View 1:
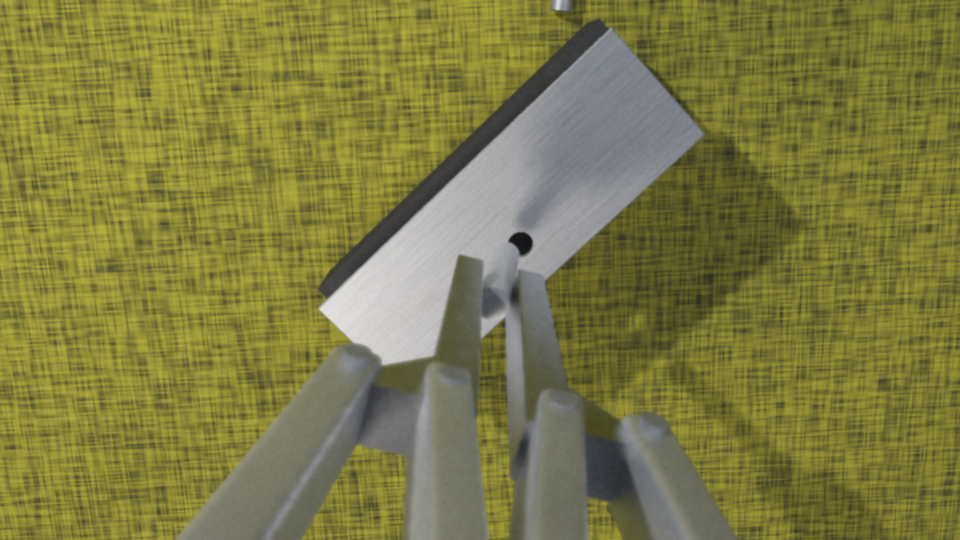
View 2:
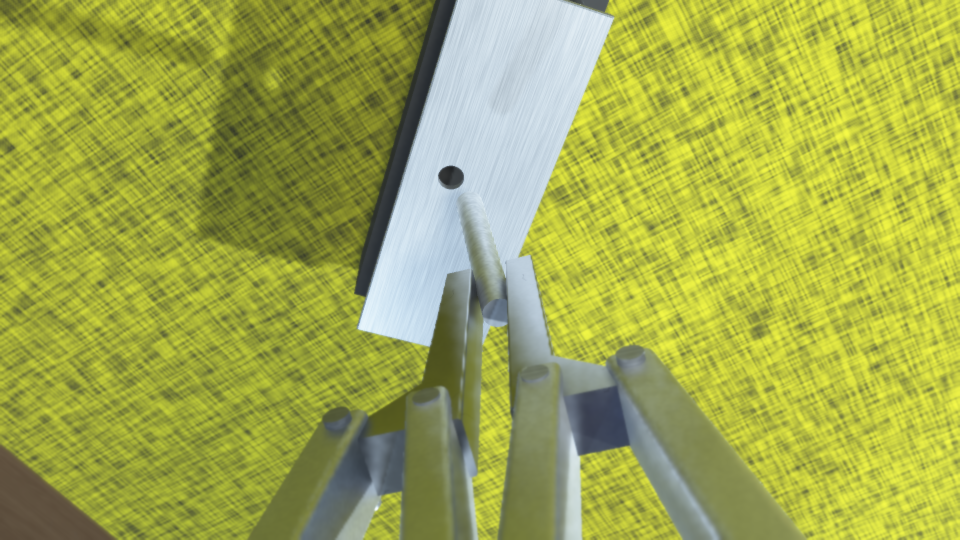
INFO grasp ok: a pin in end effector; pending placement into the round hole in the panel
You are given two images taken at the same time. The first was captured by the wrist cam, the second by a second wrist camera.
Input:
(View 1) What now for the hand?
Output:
Swing the pin's rear end 6.0° to the right, pivoting on its leading end. Shift the pin 5.2 mm to the right and 1.0 mm toward the bottom of the picture. Then push it straight in.
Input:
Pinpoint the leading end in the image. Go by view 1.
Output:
(506, 255)
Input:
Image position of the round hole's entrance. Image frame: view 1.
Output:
(520, 244)
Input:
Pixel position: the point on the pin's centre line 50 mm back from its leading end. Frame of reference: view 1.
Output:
(494, 299)
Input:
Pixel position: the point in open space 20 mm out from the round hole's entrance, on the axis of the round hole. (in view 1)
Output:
(525, 259)
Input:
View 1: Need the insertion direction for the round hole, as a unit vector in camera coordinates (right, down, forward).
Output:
[-0.02, -0.23, 0.97]
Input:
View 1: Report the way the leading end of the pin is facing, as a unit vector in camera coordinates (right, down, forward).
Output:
[0.08, -0.20, 0.98]
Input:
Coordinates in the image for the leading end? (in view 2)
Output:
(469, 203)
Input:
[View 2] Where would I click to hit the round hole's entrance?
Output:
(451, 177)
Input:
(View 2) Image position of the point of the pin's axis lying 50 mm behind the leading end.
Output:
(496, 302)
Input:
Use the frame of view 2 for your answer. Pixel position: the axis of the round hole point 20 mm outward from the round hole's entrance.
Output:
(450, 210)
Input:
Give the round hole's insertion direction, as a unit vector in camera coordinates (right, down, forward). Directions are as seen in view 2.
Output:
[-0.02, -0.52, 0.85]
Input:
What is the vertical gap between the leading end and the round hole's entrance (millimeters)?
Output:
19.5 mm
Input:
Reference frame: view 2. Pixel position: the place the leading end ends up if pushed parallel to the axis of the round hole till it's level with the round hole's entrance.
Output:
(468, 172)
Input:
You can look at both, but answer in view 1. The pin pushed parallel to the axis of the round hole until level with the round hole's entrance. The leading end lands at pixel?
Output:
(502, 241)
